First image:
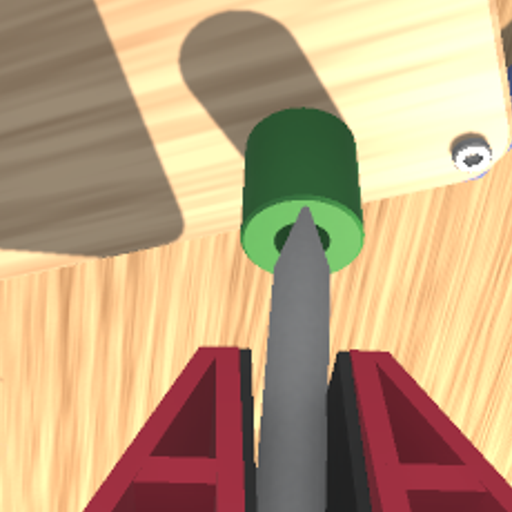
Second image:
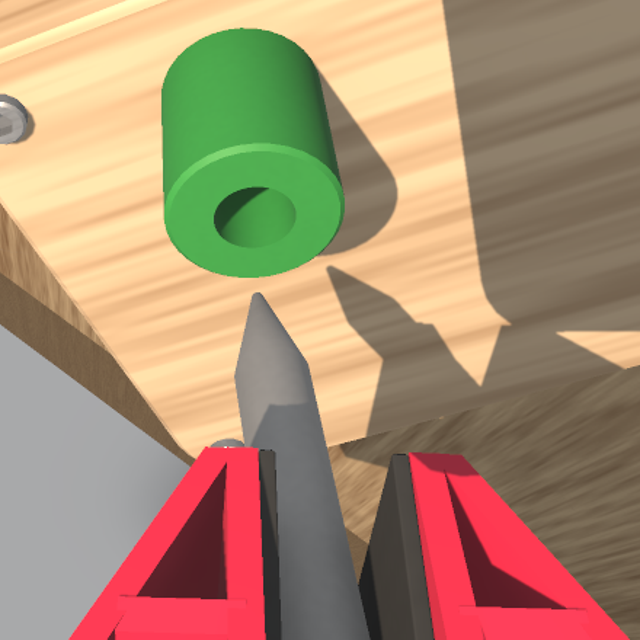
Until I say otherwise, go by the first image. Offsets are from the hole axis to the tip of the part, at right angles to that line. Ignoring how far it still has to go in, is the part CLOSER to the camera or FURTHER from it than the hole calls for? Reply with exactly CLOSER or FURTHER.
CLOSER
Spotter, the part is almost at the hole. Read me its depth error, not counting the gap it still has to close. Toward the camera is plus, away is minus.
+6.8 mm
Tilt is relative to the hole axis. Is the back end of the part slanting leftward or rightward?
It slants leftward.
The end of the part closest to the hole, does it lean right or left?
It leans right.
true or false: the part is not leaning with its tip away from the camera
true
